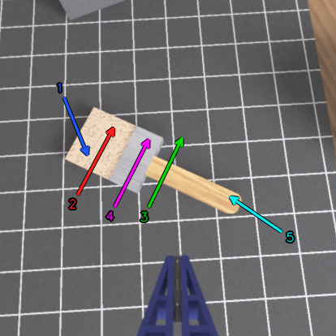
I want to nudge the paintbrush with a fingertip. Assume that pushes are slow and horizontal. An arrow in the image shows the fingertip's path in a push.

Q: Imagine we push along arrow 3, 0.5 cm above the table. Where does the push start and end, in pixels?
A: From (149, 206) to (181, 138)

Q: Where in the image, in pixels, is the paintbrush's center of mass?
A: (142, 162)

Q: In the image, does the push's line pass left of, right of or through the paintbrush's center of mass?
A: Right of it

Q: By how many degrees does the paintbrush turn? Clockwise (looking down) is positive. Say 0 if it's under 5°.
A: -37
